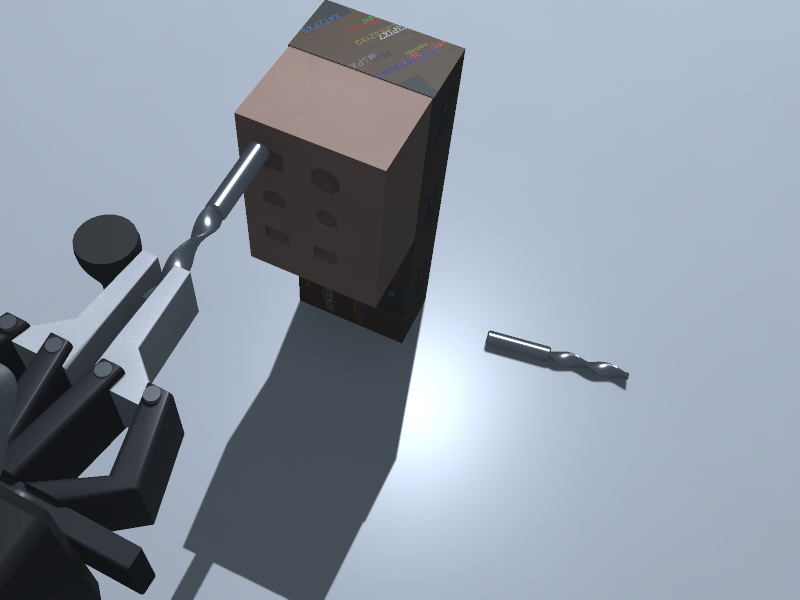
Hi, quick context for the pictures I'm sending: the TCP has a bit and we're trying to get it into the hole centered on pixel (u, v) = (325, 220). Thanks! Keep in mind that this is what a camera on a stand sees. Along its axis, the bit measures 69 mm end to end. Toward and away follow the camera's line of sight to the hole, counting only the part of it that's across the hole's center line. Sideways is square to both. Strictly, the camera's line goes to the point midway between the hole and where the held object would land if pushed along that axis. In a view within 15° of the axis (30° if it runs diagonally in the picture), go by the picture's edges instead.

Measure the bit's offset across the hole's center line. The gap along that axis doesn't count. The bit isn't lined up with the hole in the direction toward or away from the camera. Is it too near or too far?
Too near
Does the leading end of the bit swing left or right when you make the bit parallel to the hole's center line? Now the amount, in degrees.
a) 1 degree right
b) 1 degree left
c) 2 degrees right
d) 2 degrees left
c
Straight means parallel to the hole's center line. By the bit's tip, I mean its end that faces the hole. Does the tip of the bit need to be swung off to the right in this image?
Yes.
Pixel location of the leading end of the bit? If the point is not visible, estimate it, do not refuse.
(260,148)
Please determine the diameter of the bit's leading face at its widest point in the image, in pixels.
18
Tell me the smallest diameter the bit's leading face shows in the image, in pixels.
11
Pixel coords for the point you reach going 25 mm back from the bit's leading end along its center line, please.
(223,200)
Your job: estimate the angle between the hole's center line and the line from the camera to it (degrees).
56
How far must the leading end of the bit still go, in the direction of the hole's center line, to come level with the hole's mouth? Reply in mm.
1.9 mm
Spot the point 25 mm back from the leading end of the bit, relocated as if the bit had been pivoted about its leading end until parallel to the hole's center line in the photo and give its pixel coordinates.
(220,199)
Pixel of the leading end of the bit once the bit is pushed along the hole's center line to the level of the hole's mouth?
(263,144)
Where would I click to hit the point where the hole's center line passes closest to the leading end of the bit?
(322,224)
